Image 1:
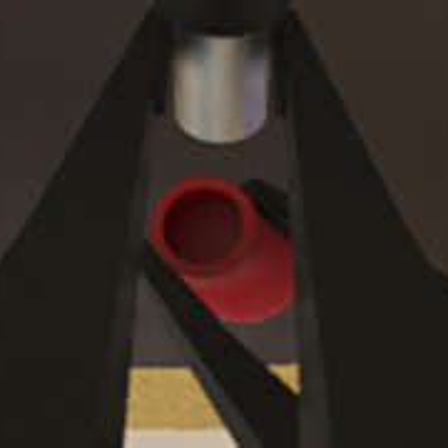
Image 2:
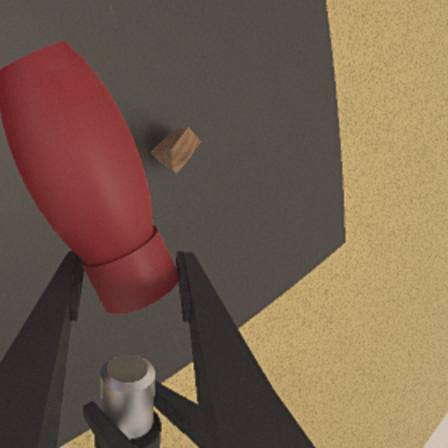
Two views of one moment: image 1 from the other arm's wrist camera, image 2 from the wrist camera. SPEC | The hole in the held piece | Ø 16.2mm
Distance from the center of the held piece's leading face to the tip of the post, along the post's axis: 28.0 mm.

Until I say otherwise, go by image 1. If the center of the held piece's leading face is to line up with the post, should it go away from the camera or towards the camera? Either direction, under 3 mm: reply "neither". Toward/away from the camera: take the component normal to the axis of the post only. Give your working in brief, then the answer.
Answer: Image 1: leading end at (202, 225), post at (220, 119)
Image 2: leading end at (141, 291), post at (127, 368)
Let g be the gap along the axis, d the offset away from image 1's camera, and s the offset to the right in image 1
s ≈ -3.3 mm
In image 1 it looks 21.5 mm out along the axis: 0.73 g - 0.69 d - 0.01 s = 21.5
In image 2 it looks 20.1 mm out along the axis: 0.7 g + 0.57 d - 0.42 s = 20.1
Solving: g = 28.0 mm, d = -1.5 mm
So: neither

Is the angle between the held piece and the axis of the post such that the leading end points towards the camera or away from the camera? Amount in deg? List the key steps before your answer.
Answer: Leading end at (202, 225)
50 mm back along its center line: (246, 269)
If it were straight, that would be at (203, 351)
The difference has a component of 69.6 px away from the camera
At about 3.26 px/mm, that's 69.6 / 3.26 = 21.3 mm
Its rear end leans asin(21.3 / 50) = 25° that way, so its leading end points towards the camera
So: 25° towards

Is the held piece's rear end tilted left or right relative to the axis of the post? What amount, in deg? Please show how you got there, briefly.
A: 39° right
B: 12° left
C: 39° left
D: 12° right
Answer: Leading end at (202, 225)
50 mm back along its center line: (246, 269)
If it were straight, that would be at (203, 351)
The difference has a component of 43.9 px right
At about 4.19 px/mm, that's 43.9 / 4.19 = 10.5 mm
Its rear end leans asin(10.5 / 50) = 12° that way, so its leading end points left
So: D

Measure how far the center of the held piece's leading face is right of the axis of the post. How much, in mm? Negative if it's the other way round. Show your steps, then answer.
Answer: Leading end at (202, 225), post at (220, 119)
Gap along the axis ≈ 28.0 mm
Pushed straight on, it lands at (201, 125)
Its miss has a component of 19.2 px left
Scale that way ≈ 5.75 px/mm
Offset = 19.2 / 5.75 = 3.3 mm
So: -3.3
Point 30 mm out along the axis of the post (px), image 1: (219, 225)
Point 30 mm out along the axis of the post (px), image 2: (127, 287)
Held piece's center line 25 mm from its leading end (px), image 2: (100, 207)
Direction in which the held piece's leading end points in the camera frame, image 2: [0.41, 0.91, 0.08]
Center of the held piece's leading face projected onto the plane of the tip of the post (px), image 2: (140, 366)
